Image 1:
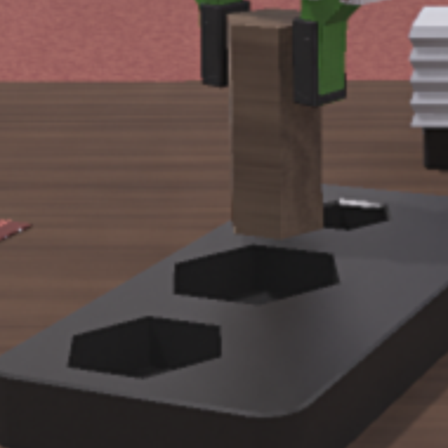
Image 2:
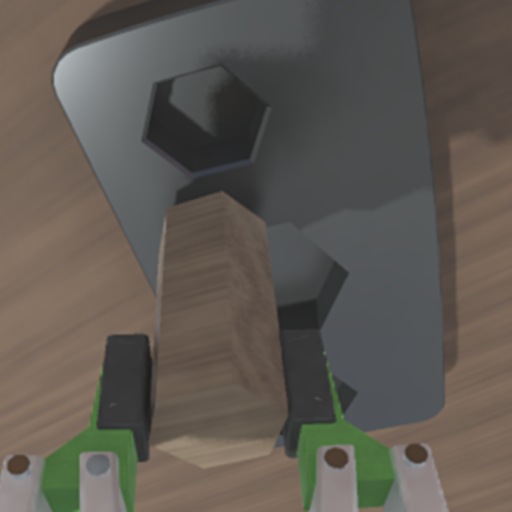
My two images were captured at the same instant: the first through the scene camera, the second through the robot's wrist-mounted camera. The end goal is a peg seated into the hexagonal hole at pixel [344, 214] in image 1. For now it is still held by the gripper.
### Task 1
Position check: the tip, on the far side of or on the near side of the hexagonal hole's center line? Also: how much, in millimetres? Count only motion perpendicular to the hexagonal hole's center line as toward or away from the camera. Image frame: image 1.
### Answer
23 mm to the near side
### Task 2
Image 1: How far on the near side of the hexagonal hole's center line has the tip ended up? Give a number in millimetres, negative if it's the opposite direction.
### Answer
23
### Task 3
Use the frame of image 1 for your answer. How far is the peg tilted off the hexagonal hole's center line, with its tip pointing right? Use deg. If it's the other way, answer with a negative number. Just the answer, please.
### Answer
-1
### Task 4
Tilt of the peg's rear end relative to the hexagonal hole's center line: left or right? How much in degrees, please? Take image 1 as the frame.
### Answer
1° right
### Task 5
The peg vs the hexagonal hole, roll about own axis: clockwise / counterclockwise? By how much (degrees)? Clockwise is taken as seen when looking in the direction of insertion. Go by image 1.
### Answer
3° counterclockwise
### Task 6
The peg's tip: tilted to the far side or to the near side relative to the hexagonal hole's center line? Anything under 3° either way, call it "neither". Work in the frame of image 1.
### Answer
neither
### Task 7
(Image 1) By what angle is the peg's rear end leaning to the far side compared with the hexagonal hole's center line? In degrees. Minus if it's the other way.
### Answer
-1
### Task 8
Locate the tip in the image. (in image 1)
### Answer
(276, 223)
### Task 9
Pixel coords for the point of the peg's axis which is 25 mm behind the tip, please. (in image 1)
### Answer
(275, 140)
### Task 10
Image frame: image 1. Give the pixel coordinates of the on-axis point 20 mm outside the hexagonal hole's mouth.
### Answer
(342, 151)
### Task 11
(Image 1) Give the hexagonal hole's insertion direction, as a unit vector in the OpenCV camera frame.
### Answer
[0.03, 0.99, 0.11]
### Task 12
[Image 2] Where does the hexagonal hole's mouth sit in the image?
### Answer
(205, 123)
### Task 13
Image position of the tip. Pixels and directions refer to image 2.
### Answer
(211, 237)
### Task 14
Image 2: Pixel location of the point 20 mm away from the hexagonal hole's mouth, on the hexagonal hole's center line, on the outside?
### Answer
(203, 166)
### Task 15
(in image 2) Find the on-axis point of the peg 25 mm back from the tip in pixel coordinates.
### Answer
(212, 302)
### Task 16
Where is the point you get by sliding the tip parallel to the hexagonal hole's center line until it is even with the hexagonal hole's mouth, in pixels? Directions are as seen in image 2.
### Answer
(211, 225)
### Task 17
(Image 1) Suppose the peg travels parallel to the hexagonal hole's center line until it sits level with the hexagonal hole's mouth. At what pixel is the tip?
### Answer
(276, 241)
